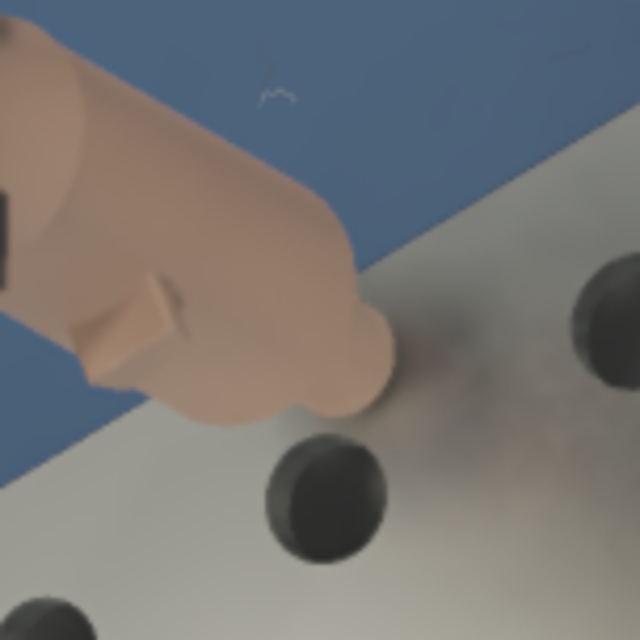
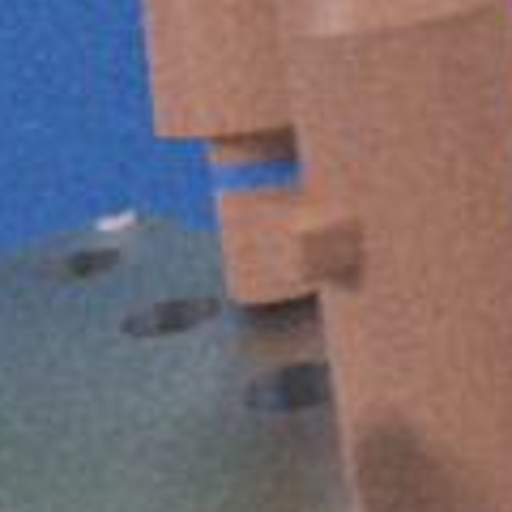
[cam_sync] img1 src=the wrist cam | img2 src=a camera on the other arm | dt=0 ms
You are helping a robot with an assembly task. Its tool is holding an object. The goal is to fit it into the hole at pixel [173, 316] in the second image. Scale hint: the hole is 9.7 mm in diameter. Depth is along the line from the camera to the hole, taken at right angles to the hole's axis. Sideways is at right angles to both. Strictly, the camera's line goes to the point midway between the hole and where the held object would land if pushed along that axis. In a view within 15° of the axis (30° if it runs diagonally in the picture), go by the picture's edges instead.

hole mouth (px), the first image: (325, 499)
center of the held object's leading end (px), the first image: (343, 360)
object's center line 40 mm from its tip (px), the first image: (46, 188)
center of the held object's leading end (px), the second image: (276, 291)
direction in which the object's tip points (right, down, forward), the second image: [0.13, 0.97, 0.19]
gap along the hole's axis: 0.9 mm
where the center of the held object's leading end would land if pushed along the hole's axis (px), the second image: (278, 300)
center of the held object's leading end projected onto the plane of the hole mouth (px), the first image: (347, 362)
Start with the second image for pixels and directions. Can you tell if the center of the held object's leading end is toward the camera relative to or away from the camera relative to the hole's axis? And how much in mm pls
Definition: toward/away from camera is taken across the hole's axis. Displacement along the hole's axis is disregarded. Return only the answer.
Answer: toward, 2.5 mm
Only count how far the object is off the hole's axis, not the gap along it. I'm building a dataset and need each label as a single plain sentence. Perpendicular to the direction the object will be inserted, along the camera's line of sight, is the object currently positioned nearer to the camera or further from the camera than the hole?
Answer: It is positioned nearer to the camera.
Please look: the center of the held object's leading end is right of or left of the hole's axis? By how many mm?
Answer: right, 9.8 mm
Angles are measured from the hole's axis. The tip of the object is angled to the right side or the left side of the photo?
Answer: It is angled to the left side.
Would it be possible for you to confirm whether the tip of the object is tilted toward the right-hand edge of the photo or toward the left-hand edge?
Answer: It is tilted toward the left-hand edge.
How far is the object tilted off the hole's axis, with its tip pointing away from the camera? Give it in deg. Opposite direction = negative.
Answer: -5
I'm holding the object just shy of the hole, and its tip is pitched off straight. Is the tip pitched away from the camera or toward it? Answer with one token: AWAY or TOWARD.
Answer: TOWARD
